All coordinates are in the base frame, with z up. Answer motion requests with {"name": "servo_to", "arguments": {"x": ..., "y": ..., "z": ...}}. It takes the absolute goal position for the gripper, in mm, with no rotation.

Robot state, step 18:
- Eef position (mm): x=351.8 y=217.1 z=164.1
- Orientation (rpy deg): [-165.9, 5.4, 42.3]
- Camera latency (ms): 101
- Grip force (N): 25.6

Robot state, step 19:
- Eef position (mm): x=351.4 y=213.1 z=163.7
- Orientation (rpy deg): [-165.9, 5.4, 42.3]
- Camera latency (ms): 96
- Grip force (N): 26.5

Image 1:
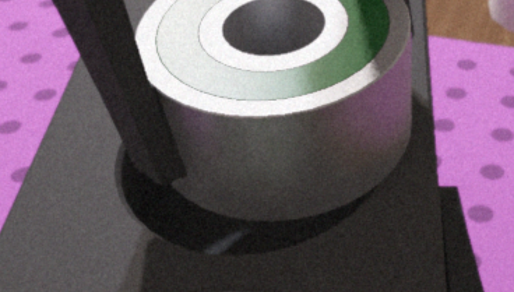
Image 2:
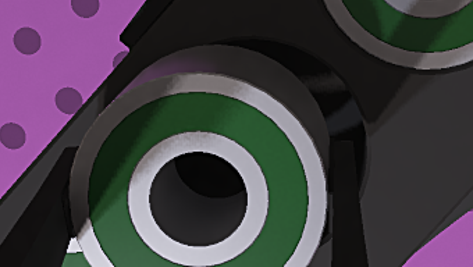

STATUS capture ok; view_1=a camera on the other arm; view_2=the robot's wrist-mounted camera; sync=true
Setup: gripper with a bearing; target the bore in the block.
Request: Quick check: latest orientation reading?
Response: [-165.9, 5.4, 42.3]
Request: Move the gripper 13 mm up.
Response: {"name": "servo_to", "arguments": {"x": 351.4, "y": 213.1, "z": 176.7}}
